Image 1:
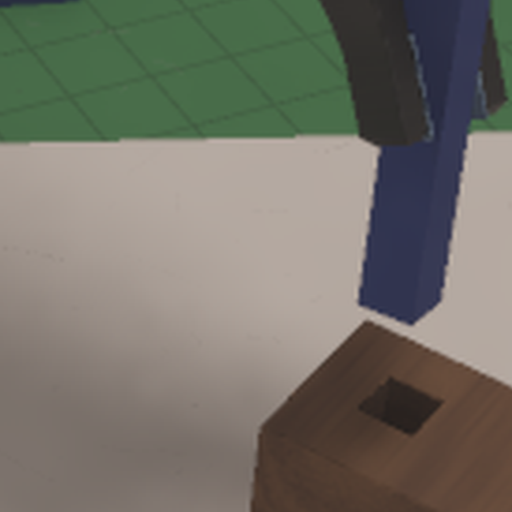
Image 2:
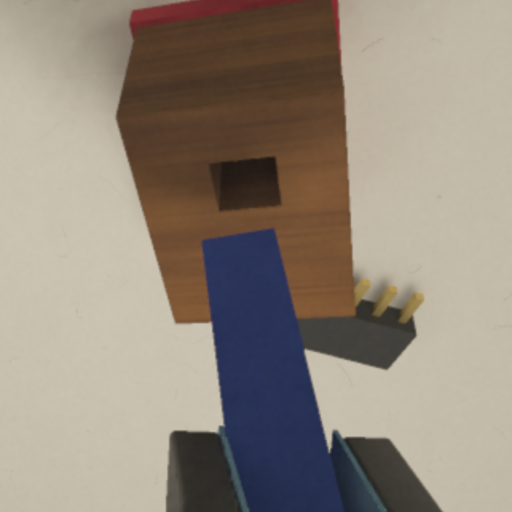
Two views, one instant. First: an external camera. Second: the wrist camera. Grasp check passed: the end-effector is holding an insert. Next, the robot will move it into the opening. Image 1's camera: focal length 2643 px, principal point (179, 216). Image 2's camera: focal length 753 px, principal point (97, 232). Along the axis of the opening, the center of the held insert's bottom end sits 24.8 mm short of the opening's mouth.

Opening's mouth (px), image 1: (401, 405)
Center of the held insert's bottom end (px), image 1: (399, 303)
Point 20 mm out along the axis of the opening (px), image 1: (412, 330)
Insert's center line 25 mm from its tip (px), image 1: (416, 192)
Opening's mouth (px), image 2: (245, 185)
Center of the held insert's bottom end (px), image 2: (242, 261)
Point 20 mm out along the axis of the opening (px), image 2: (244, 256)
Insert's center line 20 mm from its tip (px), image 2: (257, 346)
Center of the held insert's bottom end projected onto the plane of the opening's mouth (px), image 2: (244, 170)
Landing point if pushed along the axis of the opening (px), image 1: (385, 397)
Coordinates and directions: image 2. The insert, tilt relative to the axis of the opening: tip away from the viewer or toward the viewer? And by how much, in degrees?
5° away
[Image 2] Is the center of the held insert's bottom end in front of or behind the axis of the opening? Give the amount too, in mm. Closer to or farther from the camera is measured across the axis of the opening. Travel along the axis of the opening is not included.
4 mm in front
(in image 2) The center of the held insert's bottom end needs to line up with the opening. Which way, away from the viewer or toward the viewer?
Away
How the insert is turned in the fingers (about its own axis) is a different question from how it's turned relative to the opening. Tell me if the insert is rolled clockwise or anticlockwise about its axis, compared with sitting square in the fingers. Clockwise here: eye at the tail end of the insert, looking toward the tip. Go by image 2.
Anticlockwise
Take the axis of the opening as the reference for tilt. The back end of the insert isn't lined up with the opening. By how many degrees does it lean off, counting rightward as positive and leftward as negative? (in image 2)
+8°
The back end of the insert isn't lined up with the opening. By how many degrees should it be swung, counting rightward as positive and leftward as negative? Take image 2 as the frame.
-8°
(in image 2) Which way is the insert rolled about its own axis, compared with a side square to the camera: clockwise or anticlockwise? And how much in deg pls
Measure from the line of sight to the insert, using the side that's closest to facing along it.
1° clockwise
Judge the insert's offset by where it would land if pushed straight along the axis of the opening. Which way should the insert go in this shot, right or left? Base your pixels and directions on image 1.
It should go right.
